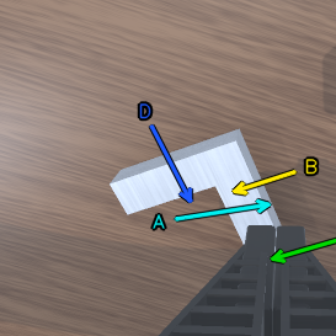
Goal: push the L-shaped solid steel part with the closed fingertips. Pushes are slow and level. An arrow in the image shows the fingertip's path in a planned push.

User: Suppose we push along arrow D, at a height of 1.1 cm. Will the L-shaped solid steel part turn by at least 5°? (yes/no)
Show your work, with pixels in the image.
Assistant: The push goes from (151, 126) to (190, 200).
In the image, it goes mostly down.
The center of mass is at (217, 194).
The push's line passes left of the center of mass.
Pushing down, left of the center of mass, turns it counterclockwise.
Answer: yes
